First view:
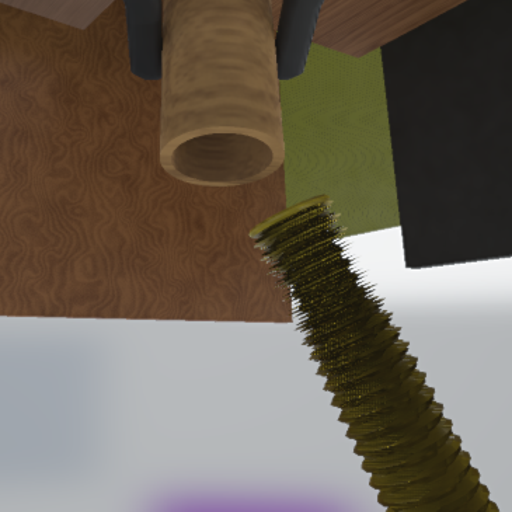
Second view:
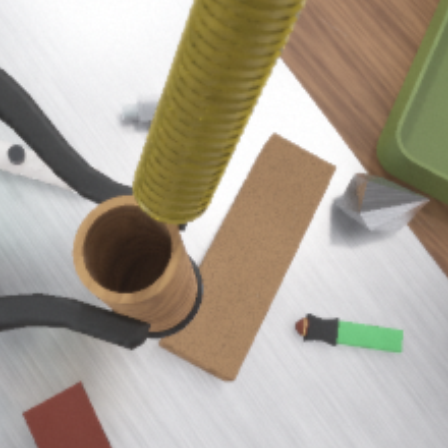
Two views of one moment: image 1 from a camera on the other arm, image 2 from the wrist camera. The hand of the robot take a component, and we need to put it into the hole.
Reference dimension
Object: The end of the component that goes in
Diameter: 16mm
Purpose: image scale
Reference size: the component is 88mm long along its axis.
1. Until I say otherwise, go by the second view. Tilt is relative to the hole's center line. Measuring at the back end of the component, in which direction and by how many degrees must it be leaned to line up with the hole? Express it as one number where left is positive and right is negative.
+16.7°
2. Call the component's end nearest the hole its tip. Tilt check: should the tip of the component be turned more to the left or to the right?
right
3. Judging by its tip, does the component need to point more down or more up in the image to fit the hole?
up
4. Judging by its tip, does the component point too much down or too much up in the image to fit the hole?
down
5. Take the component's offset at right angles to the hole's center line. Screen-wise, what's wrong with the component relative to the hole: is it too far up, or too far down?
It's too far up on the screen.
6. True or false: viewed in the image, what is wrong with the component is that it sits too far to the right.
True
